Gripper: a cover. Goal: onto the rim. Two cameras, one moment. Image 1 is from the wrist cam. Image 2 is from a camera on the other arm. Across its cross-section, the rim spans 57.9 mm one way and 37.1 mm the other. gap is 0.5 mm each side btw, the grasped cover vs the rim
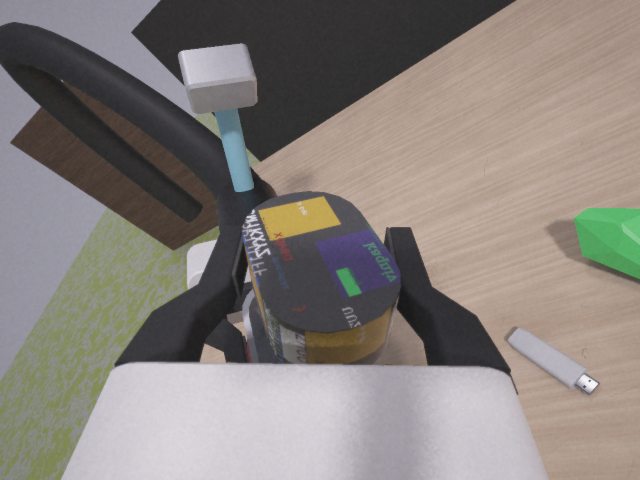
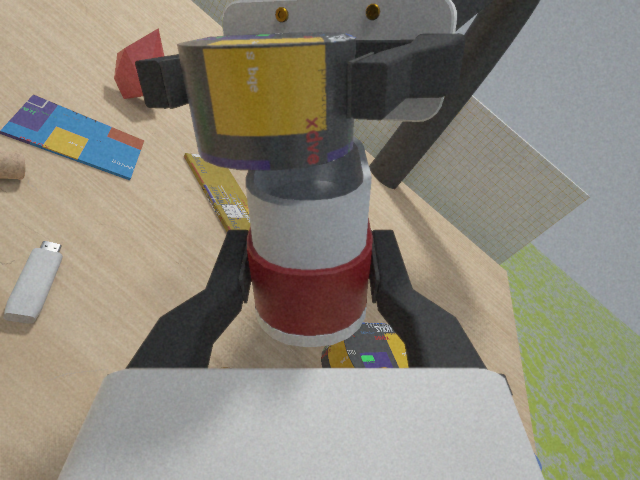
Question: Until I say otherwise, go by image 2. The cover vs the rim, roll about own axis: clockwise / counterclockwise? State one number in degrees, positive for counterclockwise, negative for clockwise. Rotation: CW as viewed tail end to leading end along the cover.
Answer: +1.9

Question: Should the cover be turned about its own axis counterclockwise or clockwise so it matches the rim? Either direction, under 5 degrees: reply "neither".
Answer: neither

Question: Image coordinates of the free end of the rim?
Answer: (309, 160)

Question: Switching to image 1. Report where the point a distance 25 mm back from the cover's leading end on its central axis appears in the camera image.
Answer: (316, 249)

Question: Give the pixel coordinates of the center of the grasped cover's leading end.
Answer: (316, 299)

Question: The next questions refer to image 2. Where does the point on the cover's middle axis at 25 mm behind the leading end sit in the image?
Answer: (272, 40)

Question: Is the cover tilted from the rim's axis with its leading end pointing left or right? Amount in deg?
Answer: right, 1.1 degrees

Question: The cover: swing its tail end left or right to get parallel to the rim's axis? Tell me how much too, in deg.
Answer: right, 1.1 degrees

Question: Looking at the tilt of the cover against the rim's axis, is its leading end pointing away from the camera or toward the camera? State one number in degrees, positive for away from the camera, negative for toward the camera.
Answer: -4.9

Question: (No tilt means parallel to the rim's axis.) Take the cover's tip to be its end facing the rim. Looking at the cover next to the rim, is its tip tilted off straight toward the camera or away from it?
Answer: Its tip is tilted off toward the camera.

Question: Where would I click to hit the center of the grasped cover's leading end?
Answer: (280, 134)

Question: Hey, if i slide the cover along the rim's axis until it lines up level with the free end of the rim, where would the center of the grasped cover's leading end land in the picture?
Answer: (281, 162)

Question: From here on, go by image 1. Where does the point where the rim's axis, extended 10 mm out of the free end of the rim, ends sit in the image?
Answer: (294, 307)

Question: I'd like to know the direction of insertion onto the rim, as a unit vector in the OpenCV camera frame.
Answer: [0.05, 0.78, 0.62]

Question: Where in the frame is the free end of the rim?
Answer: (297, 325)

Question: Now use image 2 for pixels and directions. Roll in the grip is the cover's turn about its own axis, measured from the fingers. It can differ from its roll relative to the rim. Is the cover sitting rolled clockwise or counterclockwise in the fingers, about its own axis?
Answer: counterclockwise

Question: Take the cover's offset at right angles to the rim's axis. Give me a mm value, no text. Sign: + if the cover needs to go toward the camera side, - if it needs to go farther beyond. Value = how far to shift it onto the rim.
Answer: -1.1

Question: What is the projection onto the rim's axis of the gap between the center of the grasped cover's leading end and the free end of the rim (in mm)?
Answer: 9.3 mm

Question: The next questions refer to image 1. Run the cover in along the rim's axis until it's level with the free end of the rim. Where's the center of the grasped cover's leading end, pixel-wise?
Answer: (318, 316)
